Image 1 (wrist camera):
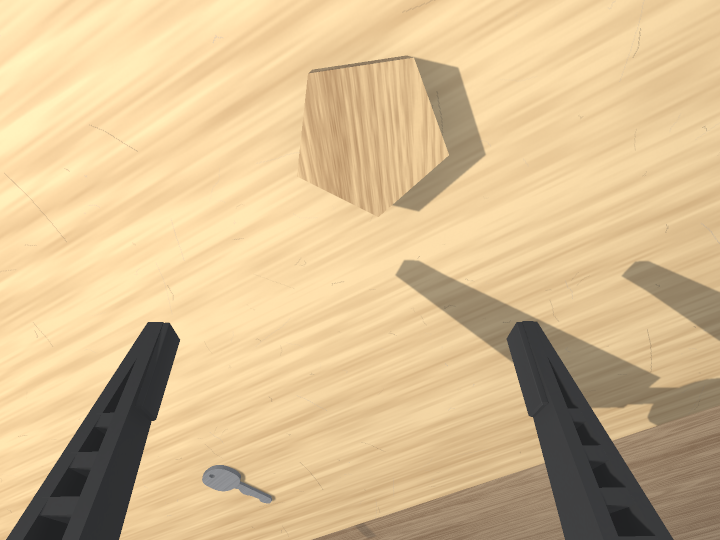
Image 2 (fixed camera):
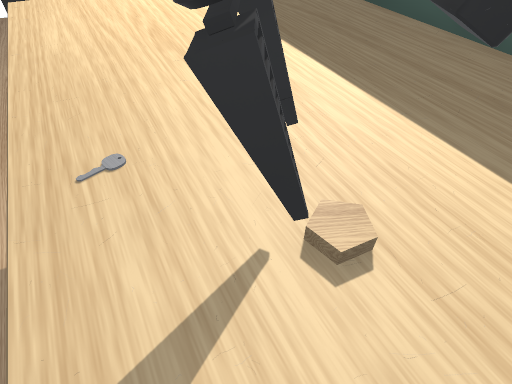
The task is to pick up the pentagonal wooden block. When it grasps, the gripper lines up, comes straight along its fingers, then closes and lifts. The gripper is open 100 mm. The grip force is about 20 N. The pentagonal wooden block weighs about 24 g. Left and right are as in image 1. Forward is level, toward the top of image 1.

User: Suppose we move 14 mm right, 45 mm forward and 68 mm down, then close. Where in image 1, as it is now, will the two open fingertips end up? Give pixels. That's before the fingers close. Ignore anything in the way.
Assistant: (250, 126) and (506, 130)

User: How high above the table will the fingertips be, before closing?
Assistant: 7 mm

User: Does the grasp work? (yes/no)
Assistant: yes

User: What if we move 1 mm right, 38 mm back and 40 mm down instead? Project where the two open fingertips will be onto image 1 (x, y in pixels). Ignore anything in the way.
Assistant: (232, 342) and (463, 341)

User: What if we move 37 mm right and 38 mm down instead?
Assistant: (311, 265) and (570, 266)

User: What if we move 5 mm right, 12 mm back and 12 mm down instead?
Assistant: (210, 335) and (505, 334)

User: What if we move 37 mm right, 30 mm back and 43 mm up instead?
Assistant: (294, 537) and (693, 528)

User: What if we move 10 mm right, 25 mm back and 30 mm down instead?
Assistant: (244, 331) and (497, 330)

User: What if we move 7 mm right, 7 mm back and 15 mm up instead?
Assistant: (188, 386) and (549, 383)

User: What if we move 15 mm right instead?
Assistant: (225, 329) and (558, 328)

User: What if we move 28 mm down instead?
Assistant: (204, 280) and (483, 281)
